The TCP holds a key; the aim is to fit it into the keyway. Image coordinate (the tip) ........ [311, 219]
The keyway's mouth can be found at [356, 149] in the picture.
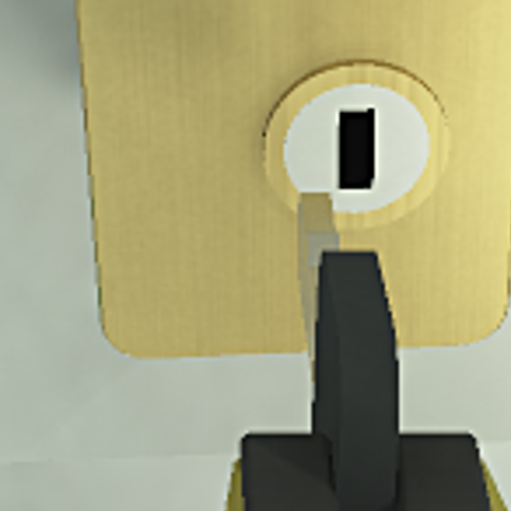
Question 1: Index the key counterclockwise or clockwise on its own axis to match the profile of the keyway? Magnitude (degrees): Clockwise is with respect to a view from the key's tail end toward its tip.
counterclockwise, 3°

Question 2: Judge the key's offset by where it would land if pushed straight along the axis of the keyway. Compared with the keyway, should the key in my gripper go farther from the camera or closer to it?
It should go farther from the camera.

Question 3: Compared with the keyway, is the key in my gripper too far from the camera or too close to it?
It's too close to the camera.

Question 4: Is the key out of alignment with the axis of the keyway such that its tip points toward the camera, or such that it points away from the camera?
away

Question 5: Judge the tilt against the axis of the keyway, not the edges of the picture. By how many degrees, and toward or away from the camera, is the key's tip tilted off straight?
10 degrees, away from the camera.
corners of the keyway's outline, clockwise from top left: [338, 110], [374, 108], [373, 187], [338, 189]
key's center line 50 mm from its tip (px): [356, 487]
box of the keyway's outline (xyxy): [338, 108, 374, 189]
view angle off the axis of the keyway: 30°
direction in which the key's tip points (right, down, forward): [0.01, -0.46, 0.89]
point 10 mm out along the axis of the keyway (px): [365, 204]
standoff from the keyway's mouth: 15 mm
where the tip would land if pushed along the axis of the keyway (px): [301, 134]
